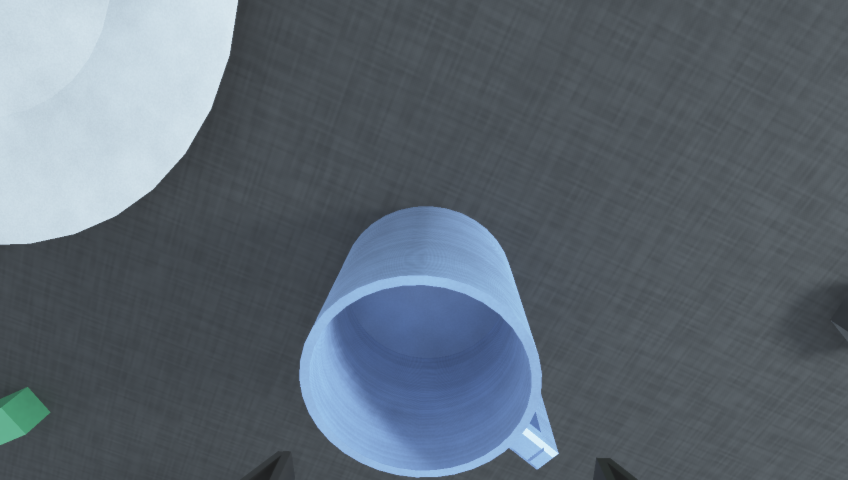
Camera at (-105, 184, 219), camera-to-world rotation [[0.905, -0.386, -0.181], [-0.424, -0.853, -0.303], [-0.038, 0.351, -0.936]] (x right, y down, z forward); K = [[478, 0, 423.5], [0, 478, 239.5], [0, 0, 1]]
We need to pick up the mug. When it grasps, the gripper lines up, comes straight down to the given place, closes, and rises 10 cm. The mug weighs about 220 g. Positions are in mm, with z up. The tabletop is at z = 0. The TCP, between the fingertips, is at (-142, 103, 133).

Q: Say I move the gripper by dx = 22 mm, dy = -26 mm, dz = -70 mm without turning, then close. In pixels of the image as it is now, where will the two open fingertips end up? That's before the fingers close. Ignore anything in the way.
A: (432, 351) and (619, 353)

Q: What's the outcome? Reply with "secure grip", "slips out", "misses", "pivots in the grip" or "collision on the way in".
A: secure grip
